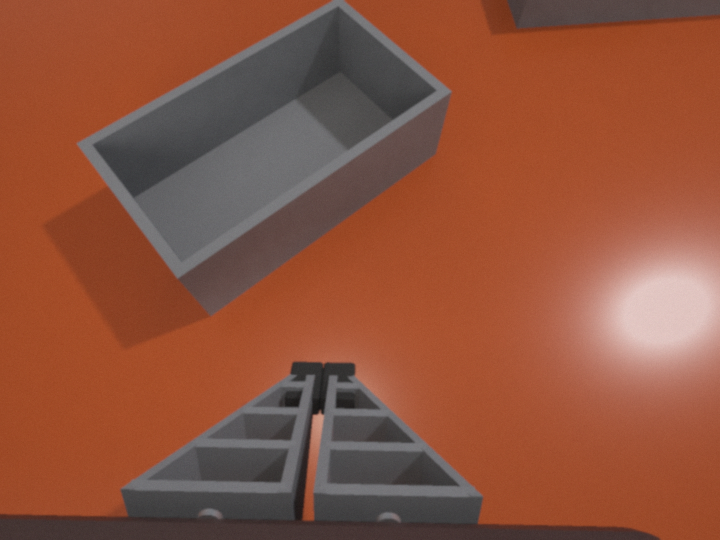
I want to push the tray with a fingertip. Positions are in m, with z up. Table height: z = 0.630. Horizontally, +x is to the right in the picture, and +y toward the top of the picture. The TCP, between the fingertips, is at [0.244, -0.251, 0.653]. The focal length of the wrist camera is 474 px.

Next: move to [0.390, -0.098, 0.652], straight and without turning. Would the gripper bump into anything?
No

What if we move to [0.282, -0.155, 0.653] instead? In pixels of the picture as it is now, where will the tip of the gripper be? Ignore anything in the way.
[425, 133]

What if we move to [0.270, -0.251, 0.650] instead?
[403, 372]
